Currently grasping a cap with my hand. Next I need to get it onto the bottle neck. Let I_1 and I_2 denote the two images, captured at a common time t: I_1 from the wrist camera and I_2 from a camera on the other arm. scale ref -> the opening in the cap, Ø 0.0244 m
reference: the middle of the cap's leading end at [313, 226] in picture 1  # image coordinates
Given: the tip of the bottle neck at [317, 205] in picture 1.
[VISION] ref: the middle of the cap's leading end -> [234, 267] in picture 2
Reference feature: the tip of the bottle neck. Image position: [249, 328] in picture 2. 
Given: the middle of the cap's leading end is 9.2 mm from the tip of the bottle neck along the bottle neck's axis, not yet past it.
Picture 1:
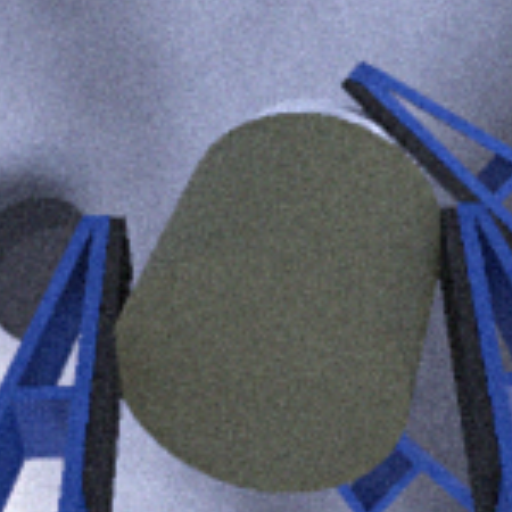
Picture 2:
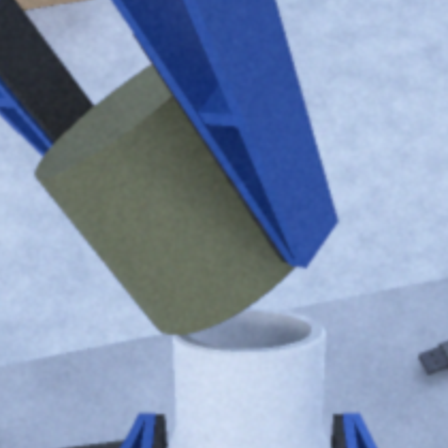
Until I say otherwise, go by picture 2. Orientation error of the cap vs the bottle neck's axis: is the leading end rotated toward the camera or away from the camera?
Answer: away
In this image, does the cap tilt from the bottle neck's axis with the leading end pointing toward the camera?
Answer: no
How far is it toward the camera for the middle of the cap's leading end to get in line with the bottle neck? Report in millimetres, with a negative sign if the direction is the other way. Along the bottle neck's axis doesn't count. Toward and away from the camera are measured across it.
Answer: -0.9
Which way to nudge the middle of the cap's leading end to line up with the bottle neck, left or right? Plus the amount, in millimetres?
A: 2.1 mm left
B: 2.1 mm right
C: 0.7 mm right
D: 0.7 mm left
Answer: B
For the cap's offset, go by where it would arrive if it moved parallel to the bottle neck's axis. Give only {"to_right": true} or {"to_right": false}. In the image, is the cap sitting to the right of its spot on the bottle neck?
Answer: {"to_right": false}
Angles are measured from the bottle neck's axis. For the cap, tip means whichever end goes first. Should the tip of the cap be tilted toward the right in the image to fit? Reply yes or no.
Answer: no
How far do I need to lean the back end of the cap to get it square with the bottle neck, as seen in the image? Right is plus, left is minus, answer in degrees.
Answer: 32°
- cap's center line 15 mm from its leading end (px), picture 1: [283, 310]
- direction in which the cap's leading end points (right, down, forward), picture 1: [0.22, -0.58, 0.79]
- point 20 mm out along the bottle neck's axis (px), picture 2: [249, 188]
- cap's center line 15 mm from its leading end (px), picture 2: [173, 180]
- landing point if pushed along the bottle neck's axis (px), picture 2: [235, 330]
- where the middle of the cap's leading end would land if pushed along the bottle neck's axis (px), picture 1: [311, 224]
